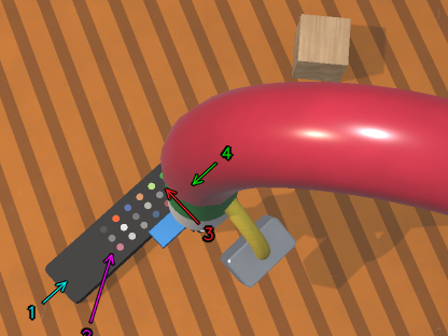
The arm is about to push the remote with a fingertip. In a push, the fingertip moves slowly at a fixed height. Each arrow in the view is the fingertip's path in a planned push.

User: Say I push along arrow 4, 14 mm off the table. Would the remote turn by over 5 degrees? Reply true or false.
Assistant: false
